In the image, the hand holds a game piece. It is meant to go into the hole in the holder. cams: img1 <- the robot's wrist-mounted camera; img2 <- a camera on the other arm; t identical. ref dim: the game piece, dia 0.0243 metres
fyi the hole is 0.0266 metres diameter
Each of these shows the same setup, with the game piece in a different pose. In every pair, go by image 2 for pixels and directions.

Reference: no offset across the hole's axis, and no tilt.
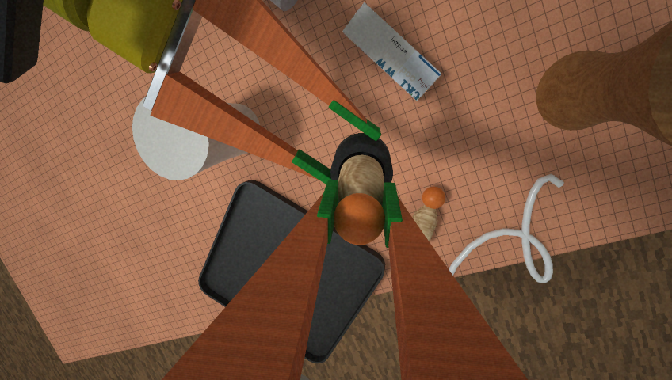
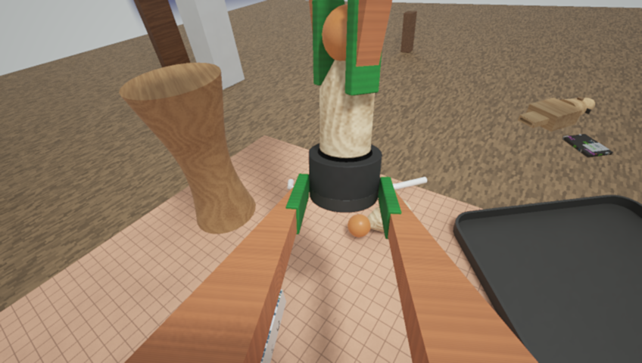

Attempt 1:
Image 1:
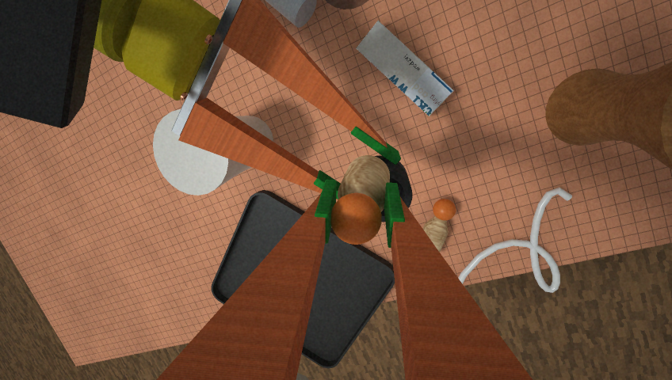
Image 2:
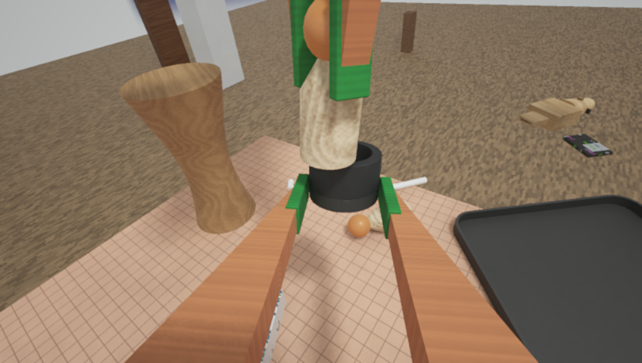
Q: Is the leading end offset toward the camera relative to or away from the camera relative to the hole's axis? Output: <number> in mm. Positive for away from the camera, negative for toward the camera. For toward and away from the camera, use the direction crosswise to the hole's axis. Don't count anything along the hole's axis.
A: -16

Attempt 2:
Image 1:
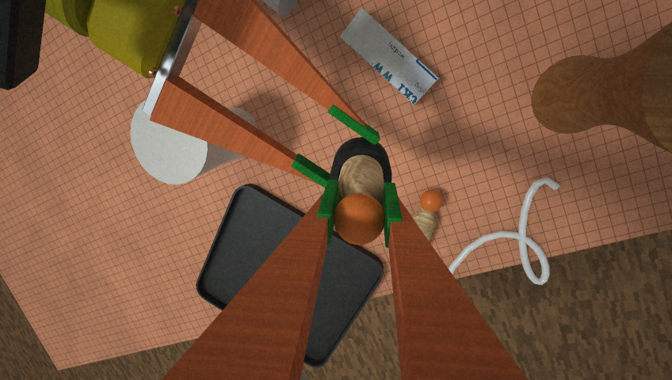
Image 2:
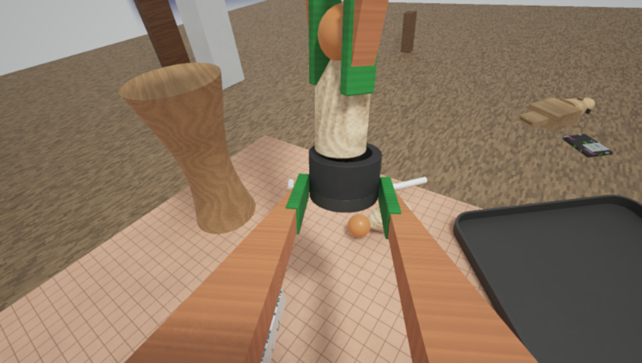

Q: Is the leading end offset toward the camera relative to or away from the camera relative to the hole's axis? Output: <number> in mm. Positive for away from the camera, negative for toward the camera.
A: -1

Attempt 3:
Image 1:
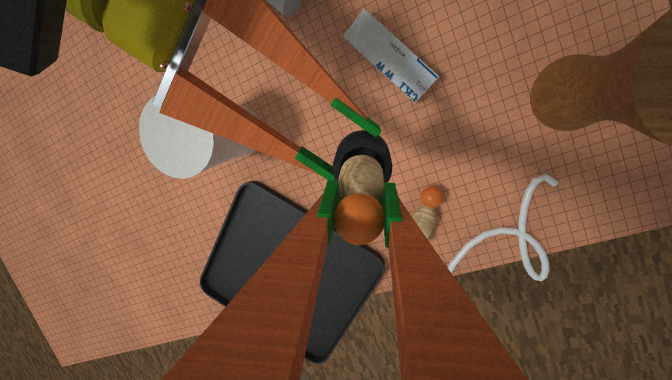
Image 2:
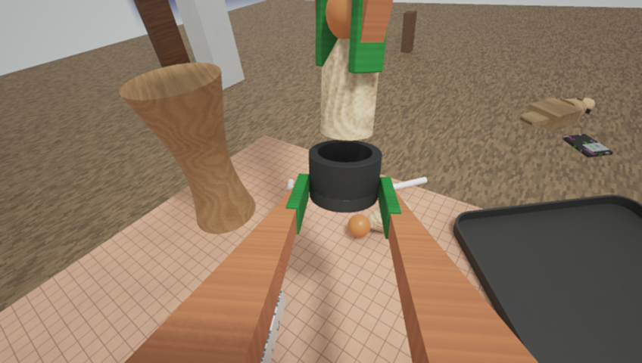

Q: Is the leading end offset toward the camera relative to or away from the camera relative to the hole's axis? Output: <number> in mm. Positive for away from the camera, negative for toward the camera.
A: 0

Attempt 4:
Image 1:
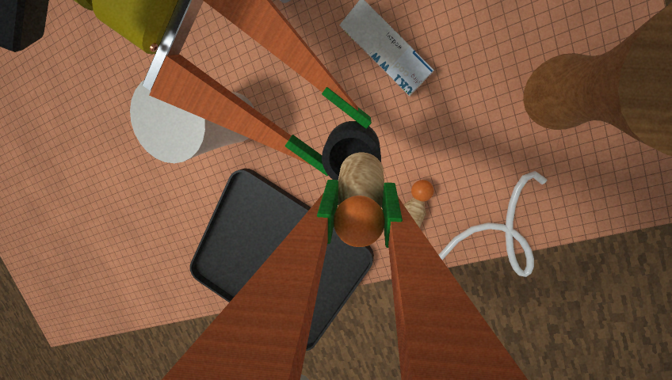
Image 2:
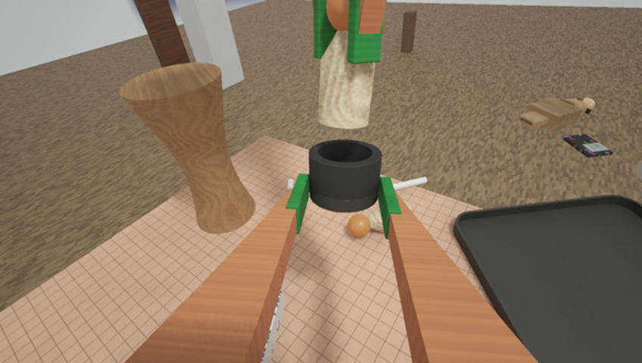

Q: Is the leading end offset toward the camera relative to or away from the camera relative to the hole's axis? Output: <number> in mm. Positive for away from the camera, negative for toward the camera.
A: 7
